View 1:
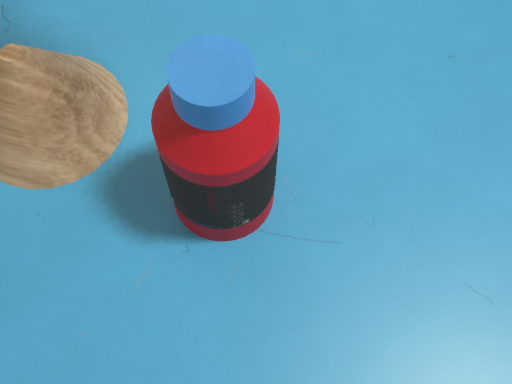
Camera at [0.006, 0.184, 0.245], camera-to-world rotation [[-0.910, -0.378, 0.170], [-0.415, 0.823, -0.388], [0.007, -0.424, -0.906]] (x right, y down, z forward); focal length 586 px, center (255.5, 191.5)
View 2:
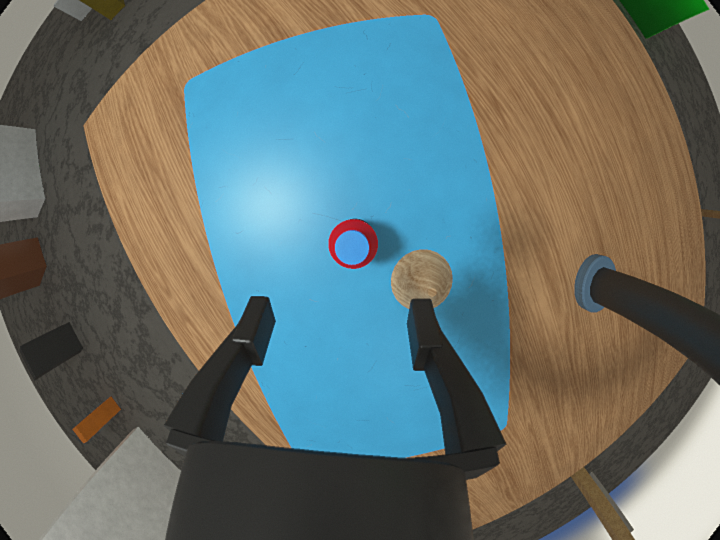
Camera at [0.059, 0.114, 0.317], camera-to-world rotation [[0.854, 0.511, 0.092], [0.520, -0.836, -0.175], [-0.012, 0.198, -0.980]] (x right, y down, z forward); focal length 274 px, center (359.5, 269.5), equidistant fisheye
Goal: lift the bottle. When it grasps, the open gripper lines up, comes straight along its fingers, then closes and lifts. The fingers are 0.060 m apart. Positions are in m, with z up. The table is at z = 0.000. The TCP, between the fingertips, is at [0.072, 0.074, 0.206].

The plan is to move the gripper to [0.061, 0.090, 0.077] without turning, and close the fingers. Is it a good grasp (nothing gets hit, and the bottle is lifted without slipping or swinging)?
Yes

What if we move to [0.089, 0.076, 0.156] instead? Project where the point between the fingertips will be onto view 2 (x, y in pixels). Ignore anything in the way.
[372, 295]

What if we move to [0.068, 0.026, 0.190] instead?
[292, 367]

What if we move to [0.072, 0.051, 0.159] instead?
[327, 315]

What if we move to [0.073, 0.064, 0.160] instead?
[339, 299]
